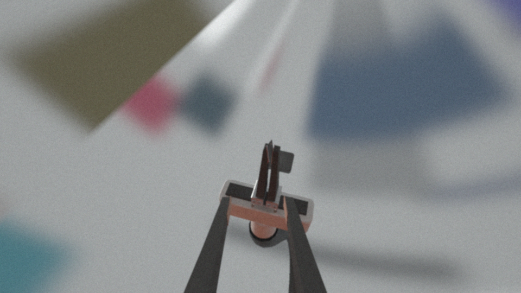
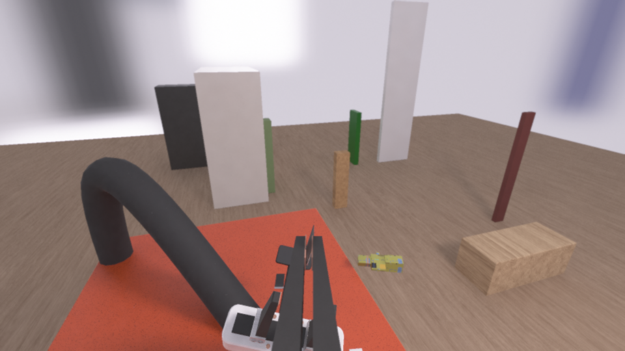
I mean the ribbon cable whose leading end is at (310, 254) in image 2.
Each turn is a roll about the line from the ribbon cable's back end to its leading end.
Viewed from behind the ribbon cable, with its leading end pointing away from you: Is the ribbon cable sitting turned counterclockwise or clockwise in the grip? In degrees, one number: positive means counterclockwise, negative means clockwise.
-17.6
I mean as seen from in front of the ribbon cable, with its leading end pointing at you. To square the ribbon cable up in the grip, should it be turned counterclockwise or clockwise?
Clockwise
